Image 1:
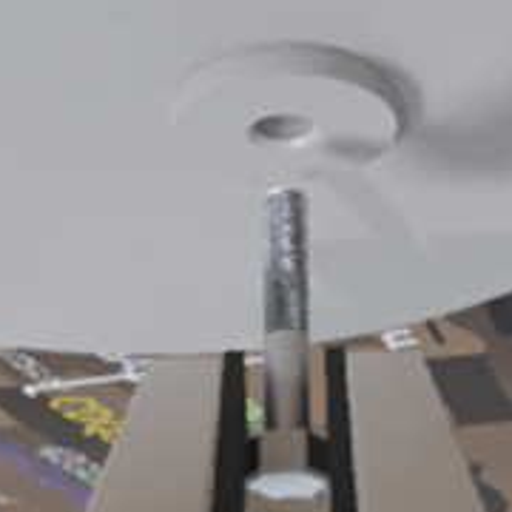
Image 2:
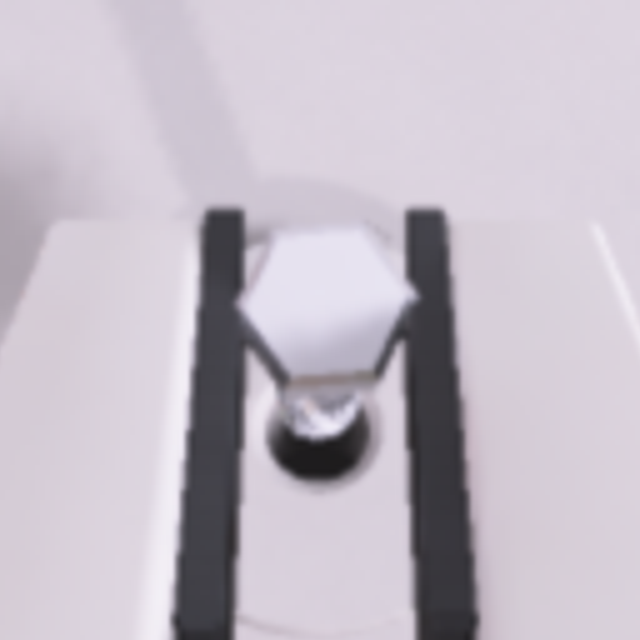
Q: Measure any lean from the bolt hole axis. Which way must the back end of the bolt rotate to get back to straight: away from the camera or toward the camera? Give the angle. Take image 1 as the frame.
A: Away from the camera, 5°
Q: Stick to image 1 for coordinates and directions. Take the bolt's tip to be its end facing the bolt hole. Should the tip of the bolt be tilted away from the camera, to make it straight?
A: No
